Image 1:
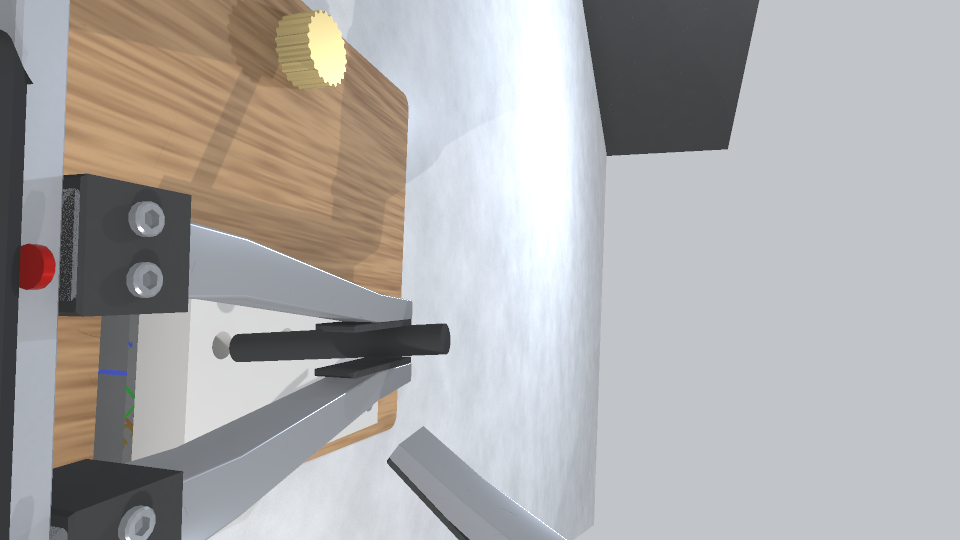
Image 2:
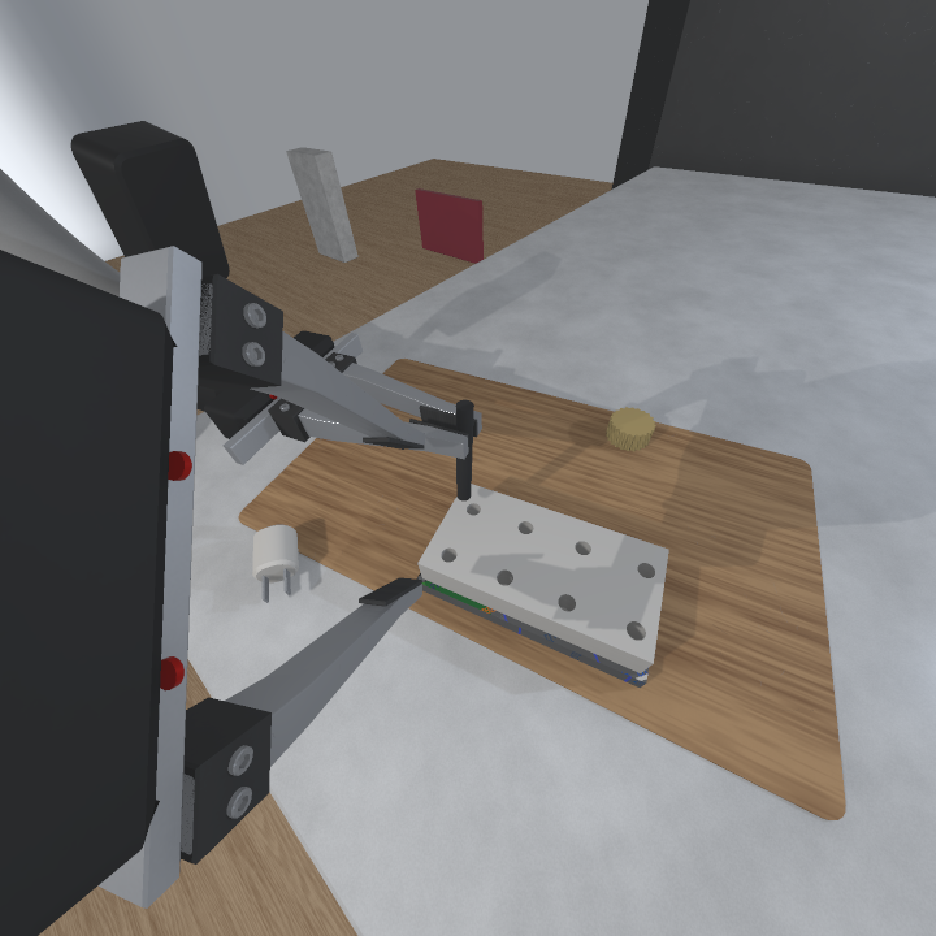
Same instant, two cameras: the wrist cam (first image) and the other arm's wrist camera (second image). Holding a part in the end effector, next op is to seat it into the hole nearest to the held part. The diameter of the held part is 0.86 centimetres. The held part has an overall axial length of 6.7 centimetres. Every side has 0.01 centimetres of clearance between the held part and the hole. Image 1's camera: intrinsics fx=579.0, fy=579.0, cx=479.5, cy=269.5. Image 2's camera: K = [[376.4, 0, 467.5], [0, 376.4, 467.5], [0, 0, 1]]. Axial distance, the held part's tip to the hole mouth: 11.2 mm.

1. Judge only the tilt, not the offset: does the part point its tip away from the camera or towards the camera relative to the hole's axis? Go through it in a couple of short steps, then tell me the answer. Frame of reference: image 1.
If it were straight, the part would be seen about 51° from end-on
It's seen about 53° from end-on
Its rear end leans 53 - 51 = 2° away from the camera, so its tip points towards the camera
Final answer: towards

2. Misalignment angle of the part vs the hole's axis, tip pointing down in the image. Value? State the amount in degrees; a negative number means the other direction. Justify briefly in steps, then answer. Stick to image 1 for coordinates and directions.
Tip at (238, 348)
50 mm back along its center line: (389, 341)
If it were straight, that would be at (386, 355)
The difference has a component of 14.3 px up in the image
At about 3.57 px/mm, that's 14.3 / 3.57 = 4.0 mm
Its rear end leans asin(4.0 / 50) = 5° that way, so its tip points down in the image
Final answer: 5

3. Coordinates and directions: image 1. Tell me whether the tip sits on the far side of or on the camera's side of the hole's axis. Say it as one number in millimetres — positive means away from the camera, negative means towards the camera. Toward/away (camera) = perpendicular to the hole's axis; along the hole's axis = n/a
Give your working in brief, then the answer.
Image 1: tip at (238, 348), hole at (222, 345)
Image 2: tip at (463, 495), hole at (473, 509)
Let g be the gap along the axis, d the offset away from image 1's camera, and s the offset downward in image 1
s ≈ 0.6 mm
In image 1 it looks 4.7 mm out along the axis: 0.76 g + 0.65 d = 4.7
In image 2 it looks 8.6 mm out along the axis: 0.56 g - 0.45 d - 0.69 s = 8.6
Solving: g = 11.3 mm, d = -6.0 mm
Final answer: -6.0
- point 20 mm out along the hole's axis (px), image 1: (275, 347)
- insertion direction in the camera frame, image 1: [-0.96, 0.00, 0.29]
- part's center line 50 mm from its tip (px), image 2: (464, 432)
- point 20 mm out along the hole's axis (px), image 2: (472, 489)
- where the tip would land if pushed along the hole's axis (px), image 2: (464, 506)
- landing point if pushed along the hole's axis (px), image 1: (208, 346)
